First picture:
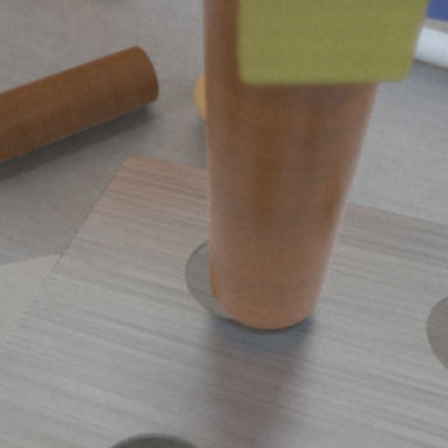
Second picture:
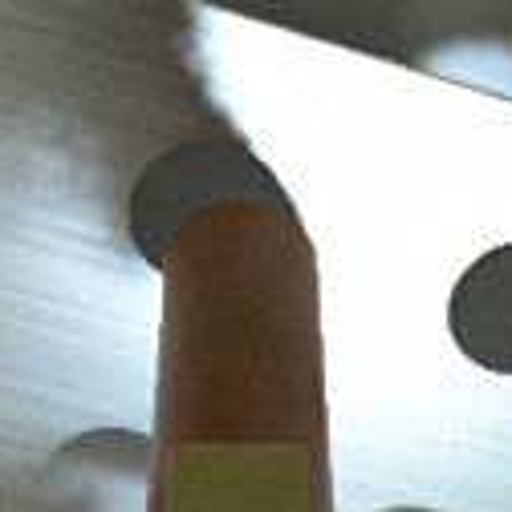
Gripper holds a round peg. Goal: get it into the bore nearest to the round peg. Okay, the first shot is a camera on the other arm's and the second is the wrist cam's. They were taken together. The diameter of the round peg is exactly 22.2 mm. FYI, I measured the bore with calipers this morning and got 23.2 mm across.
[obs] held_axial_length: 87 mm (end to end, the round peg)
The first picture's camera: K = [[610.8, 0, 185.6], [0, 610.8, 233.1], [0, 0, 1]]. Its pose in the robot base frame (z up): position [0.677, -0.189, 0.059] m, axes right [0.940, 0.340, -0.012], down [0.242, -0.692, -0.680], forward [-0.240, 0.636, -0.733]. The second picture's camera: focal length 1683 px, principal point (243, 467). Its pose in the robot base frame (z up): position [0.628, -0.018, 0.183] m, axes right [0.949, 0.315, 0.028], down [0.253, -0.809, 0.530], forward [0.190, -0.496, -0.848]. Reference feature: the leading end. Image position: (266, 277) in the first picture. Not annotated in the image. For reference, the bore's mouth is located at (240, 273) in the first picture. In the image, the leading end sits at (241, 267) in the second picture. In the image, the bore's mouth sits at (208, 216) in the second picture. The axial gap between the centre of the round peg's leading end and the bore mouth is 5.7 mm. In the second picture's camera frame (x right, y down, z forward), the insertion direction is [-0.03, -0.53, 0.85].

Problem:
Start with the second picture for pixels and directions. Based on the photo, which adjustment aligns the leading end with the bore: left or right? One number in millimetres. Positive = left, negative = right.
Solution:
4

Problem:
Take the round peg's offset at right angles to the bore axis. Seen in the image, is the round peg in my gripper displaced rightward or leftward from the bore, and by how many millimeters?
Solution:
Rightward, 4 mm

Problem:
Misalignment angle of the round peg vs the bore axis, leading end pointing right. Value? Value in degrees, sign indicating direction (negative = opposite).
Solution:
2

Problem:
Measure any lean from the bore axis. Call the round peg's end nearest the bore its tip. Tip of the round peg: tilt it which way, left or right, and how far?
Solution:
2° to the left

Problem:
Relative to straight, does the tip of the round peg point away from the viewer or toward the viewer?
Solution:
toward

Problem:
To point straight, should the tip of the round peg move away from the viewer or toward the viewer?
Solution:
away

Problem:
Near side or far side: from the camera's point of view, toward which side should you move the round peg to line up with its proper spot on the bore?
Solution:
Near side
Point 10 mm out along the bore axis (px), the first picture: (242, 241)
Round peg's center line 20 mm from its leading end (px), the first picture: (273, 216)
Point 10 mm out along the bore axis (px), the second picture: (208, 245)
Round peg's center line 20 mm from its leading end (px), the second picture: (241, 349)
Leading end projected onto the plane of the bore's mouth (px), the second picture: (240, 250)
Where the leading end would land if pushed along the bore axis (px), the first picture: (264, 295)
